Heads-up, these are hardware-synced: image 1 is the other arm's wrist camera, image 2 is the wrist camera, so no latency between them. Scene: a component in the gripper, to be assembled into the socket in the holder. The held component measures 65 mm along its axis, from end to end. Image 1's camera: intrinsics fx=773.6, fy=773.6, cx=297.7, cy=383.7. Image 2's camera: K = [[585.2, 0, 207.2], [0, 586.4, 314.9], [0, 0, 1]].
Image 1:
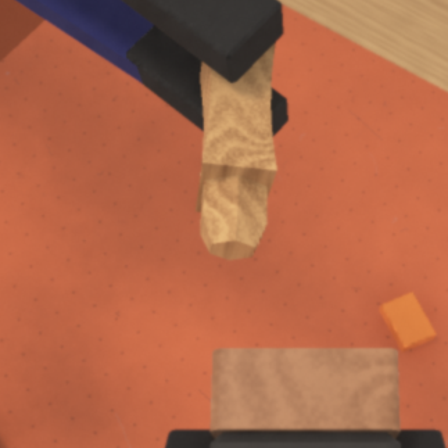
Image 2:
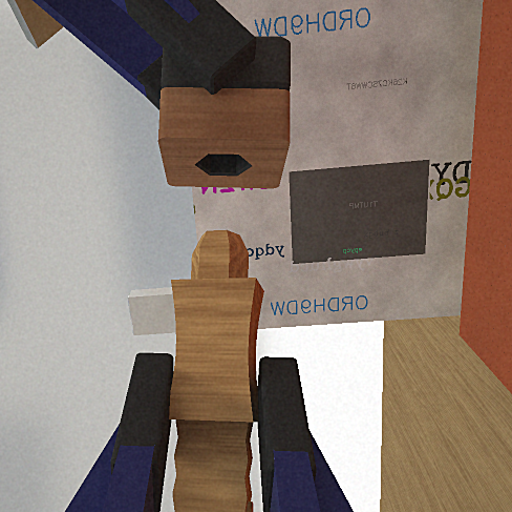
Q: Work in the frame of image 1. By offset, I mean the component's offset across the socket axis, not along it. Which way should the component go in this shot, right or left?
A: It should go right.
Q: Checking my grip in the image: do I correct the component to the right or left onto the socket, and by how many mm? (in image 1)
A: Right, 11 mm
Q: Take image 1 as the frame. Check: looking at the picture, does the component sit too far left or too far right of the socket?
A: Too far left
